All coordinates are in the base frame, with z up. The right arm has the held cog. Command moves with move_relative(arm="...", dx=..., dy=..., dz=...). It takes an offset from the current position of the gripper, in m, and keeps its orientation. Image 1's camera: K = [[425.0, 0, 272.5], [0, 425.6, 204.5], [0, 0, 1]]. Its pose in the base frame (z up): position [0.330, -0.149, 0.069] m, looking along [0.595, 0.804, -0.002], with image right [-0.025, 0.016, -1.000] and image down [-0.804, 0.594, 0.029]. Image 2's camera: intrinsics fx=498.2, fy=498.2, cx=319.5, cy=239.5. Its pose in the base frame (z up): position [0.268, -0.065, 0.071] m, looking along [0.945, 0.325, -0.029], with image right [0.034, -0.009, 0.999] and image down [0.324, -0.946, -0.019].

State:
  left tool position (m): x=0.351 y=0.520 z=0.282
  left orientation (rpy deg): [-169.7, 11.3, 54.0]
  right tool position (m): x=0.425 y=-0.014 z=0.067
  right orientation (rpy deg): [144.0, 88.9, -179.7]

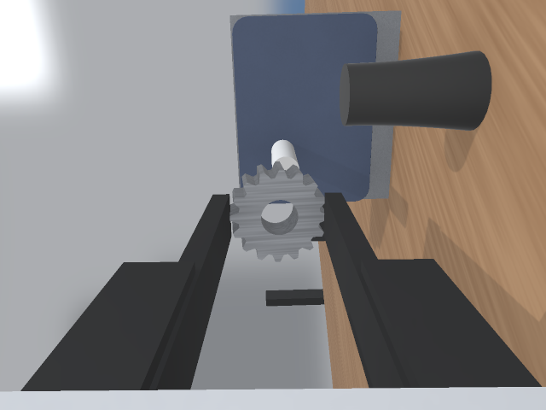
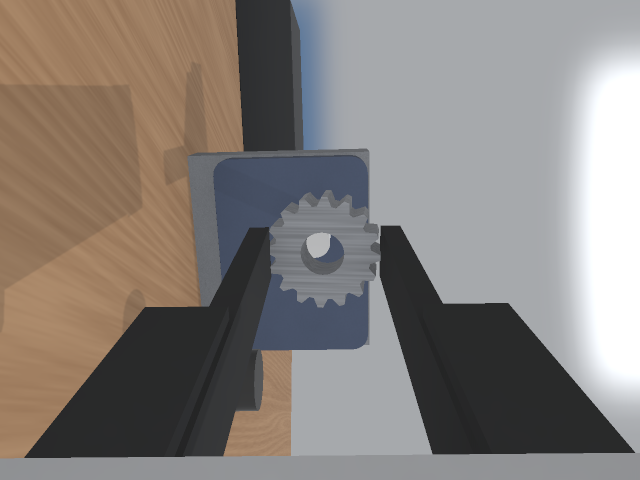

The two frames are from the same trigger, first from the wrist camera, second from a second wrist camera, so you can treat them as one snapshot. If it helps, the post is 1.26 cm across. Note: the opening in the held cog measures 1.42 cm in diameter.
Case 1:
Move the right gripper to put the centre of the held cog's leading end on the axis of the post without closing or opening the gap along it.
move_relative(arm="right", dx=0.004, dy=-0.006, dz=-0.005)
